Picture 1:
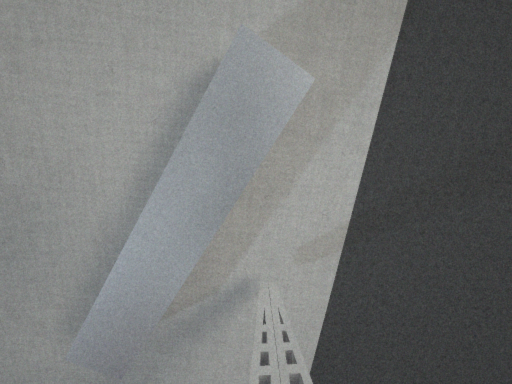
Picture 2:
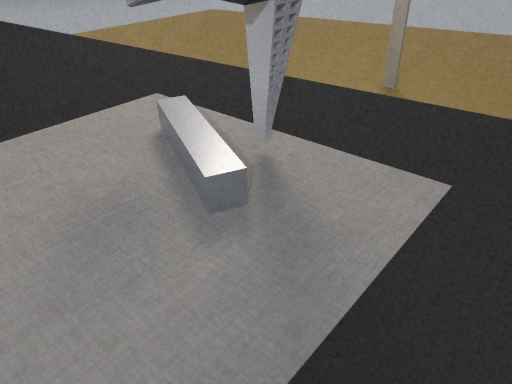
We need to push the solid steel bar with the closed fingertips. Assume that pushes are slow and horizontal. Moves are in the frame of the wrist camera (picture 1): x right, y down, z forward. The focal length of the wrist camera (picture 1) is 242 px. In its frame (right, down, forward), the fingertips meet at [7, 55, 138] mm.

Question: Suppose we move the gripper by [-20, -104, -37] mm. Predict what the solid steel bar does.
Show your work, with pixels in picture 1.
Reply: The push goes from [267, 289] to [223, 74].
In picture 1, it goes mostly up.
The center of mass is at [176, 228].
The push's line passes right of the center of mass.
Pushing up, right of the center of mass, turns it counterclockwise.
Answer: It slides, and turns counterclockwise by about 20° (seen from above).
